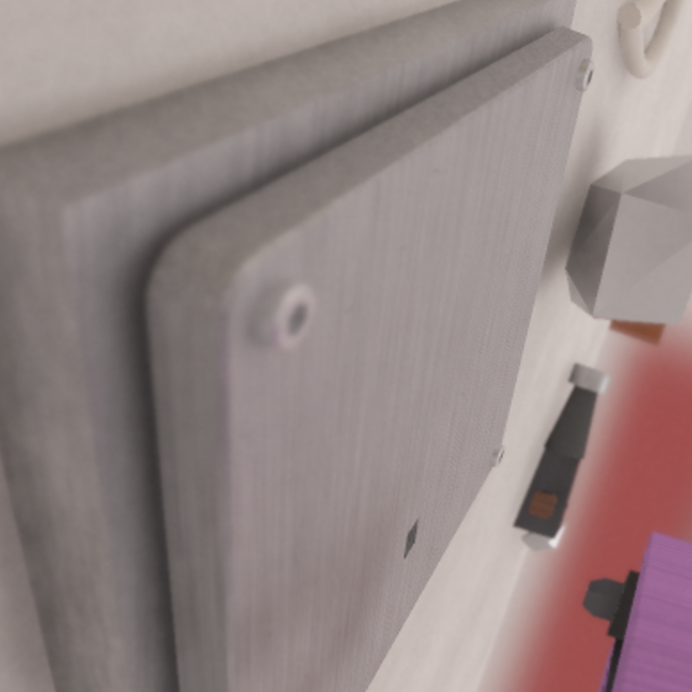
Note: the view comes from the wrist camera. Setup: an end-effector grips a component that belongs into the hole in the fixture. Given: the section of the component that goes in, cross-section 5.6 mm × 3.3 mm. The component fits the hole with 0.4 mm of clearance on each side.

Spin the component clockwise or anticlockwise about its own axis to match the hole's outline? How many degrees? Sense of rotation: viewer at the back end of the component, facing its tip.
0 degrees
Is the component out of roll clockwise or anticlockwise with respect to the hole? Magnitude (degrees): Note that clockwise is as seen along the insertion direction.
0 degrees
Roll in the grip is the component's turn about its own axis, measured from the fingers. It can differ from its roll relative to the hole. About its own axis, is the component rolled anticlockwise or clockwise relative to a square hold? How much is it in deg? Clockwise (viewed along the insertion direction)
25 degrees anticlockwise
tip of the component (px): (585, 592)
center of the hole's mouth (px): (411, 539)
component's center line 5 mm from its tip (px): (616, 602)
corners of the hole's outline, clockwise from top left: (419, 515), (415, 543), (403, 562), (407, 534)
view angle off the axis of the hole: 78 degrees
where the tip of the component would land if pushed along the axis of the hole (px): (411, 539)
